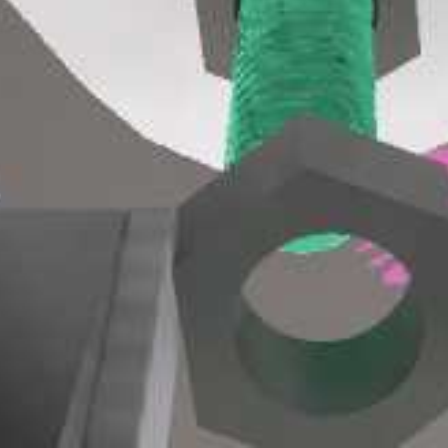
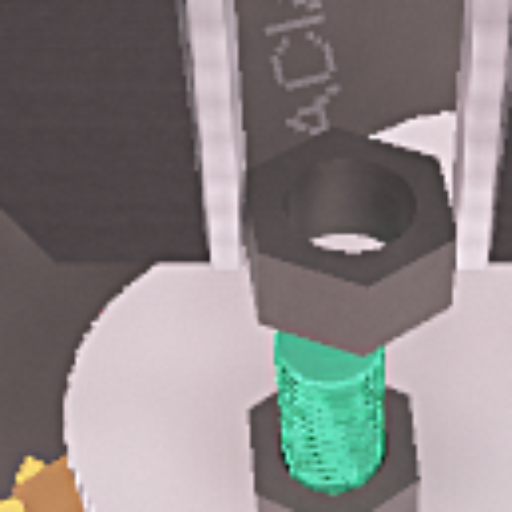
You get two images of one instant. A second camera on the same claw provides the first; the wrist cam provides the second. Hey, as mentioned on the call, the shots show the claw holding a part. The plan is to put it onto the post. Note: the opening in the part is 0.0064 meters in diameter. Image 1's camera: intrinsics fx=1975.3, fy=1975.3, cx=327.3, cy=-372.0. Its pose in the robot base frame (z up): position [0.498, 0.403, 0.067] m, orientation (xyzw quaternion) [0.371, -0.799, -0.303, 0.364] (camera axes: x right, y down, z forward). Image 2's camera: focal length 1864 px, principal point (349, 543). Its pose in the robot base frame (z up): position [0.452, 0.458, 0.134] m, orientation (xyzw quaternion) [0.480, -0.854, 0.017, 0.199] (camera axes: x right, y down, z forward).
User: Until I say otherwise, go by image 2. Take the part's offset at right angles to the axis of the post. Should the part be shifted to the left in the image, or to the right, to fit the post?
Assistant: It should be shifted to the left.

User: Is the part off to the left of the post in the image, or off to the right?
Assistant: It's off to the right.

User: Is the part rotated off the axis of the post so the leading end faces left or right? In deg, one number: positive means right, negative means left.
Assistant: -2.9

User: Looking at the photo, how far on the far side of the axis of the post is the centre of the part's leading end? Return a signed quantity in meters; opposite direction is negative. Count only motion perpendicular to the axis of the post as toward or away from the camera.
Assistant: +0.0007

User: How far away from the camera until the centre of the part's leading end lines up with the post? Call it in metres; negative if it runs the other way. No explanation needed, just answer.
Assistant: -0.0007

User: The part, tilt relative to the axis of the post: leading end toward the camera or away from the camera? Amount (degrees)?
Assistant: 13.4° toward

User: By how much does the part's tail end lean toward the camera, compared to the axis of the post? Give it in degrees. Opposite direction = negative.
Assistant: -13.4
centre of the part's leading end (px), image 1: (323, 256)
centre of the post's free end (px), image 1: (300, 192)
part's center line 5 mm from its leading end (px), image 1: (329, 324)
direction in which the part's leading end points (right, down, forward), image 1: [-0.04, -0.13, 0.99]
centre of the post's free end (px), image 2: (329, 336)
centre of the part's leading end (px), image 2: (346, 279)
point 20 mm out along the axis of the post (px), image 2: (321, 104)
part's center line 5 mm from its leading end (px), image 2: (350, 205)
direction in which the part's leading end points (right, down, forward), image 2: [-0.04, 0.59, 0.81]
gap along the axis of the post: 0.0046 m
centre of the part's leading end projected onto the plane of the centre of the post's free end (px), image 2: (347, 324)
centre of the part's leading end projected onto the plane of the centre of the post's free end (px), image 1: (325, 177)
